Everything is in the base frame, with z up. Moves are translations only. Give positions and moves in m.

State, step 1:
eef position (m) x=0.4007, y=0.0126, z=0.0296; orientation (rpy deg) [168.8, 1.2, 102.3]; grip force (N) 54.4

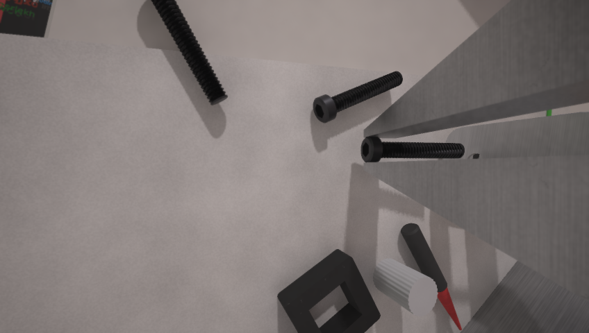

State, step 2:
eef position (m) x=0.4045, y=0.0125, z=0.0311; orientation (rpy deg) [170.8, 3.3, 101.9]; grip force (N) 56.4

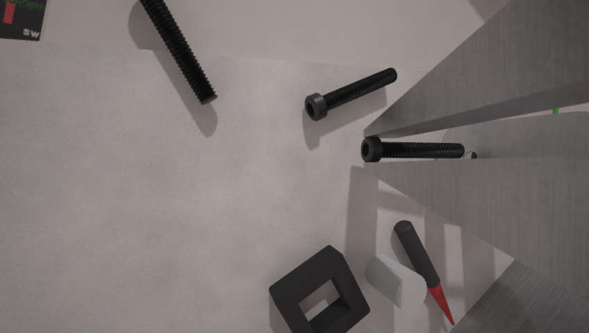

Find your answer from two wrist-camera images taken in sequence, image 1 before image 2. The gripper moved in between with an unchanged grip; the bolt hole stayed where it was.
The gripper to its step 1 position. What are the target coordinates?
x=0.4007, y=0.0126, z=0.0296
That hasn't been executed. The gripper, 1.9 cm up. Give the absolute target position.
x=0.4045, y=0.0125, z=0.0501
